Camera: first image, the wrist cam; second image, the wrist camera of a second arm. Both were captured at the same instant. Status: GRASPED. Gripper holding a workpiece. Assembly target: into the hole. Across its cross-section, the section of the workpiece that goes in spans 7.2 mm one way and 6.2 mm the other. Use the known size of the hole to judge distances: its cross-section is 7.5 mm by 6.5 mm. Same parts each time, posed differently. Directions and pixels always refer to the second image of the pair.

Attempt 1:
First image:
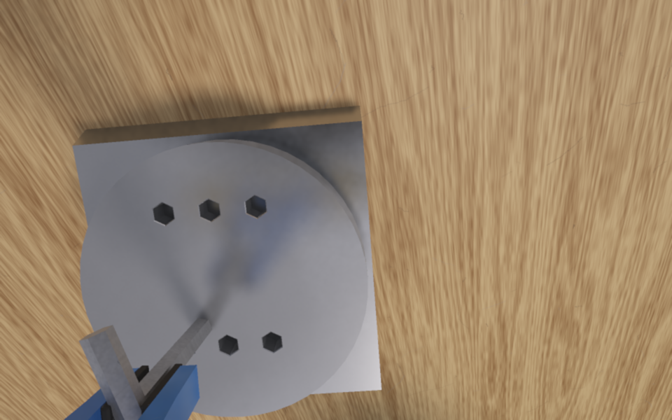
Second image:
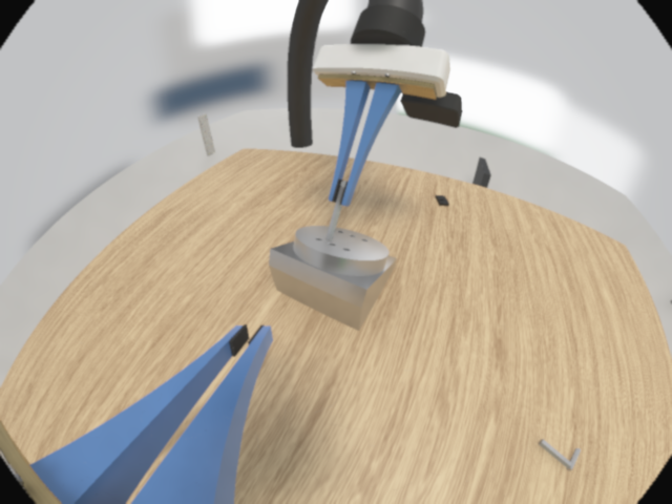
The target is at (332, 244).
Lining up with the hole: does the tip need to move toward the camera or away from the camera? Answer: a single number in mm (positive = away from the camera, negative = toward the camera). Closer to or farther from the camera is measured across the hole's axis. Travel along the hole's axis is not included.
-10.0

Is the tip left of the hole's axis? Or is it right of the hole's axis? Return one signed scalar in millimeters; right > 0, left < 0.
-3.9

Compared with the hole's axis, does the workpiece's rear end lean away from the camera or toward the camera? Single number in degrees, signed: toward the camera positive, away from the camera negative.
-5

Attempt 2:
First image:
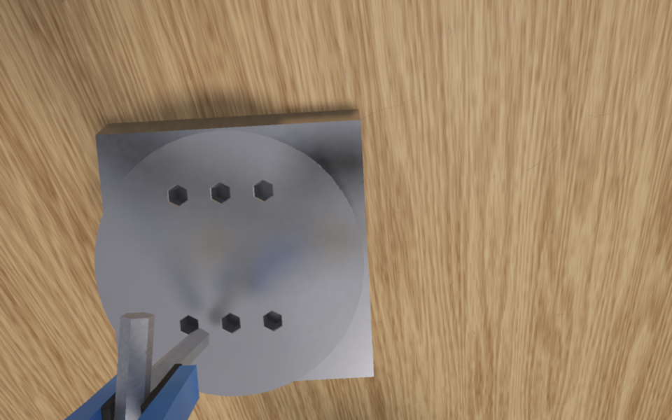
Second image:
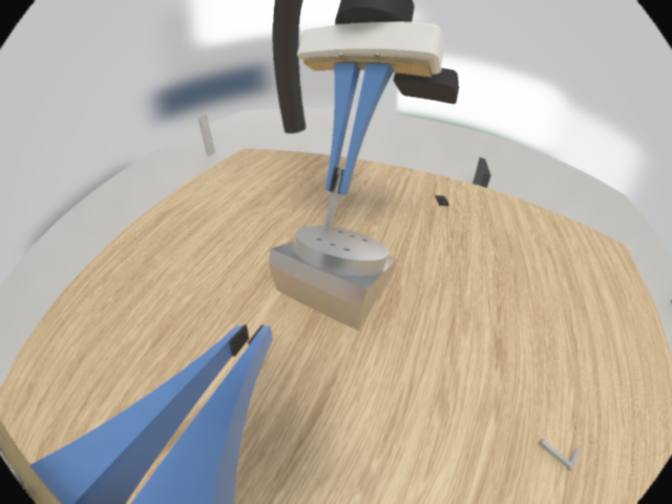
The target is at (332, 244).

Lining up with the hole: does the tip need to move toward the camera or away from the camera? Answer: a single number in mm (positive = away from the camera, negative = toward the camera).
-2.6

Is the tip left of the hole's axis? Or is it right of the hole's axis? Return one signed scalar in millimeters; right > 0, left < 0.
-7.7

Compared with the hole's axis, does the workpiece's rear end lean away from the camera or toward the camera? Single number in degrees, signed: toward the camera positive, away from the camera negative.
-5

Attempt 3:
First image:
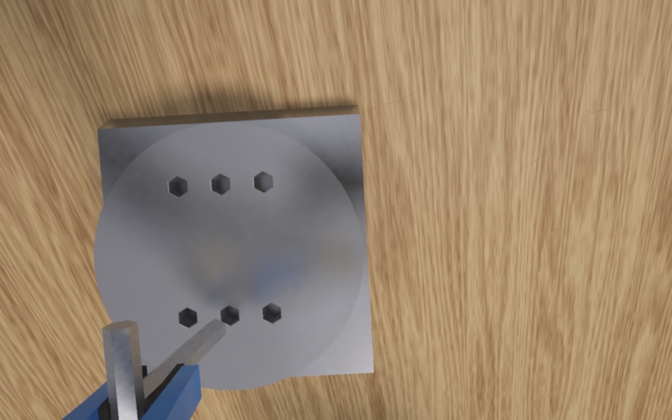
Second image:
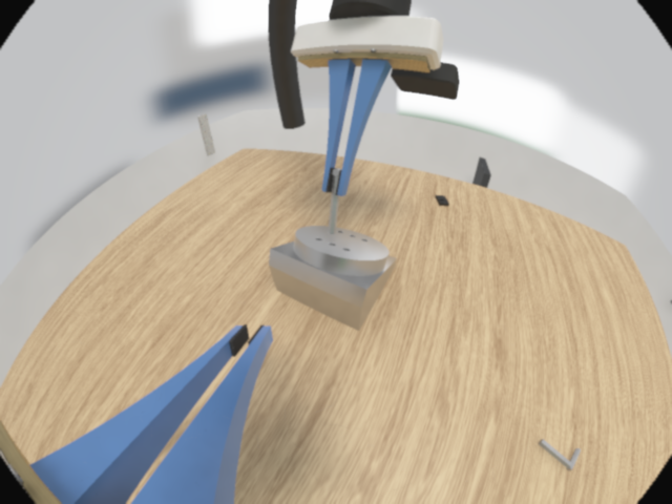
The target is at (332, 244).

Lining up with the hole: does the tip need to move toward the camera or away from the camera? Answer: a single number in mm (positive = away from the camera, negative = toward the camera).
0.3

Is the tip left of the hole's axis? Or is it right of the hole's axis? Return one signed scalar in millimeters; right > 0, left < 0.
-2.4

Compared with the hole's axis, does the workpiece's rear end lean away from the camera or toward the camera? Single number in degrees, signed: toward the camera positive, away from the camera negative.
-1

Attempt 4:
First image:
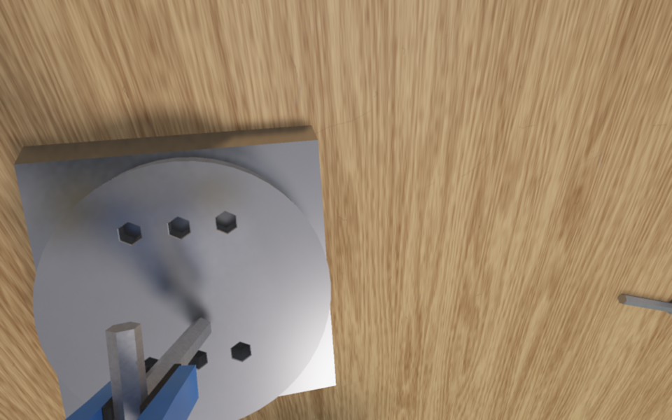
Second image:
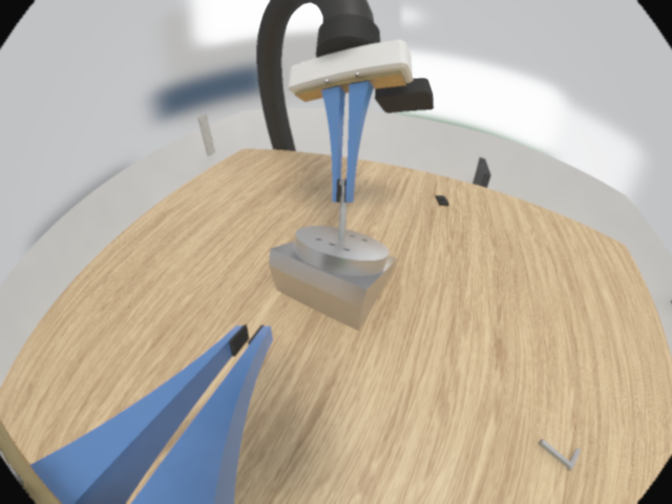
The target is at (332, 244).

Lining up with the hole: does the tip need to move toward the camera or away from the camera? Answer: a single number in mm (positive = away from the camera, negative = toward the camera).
-10.2

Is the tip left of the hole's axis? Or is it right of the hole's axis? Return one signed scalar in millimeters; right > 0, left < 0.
8.1

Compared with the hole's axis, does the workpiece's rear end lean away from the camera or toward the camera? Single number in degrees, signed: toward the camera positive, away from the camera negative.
-12
